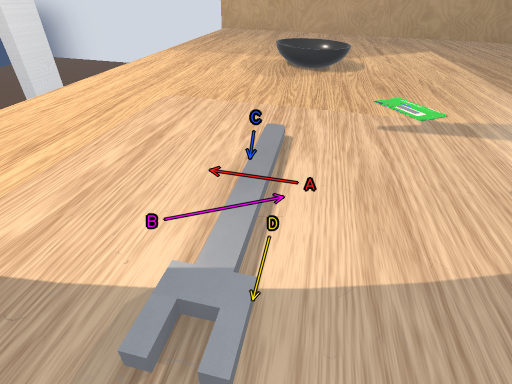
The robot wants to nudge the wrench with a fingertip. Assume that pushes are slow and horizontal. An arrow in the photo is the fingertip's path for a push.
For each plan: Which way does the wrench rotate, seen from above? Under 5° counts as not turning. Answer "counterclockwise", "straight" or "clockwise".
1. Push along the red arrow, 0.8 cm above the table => counterclockwise
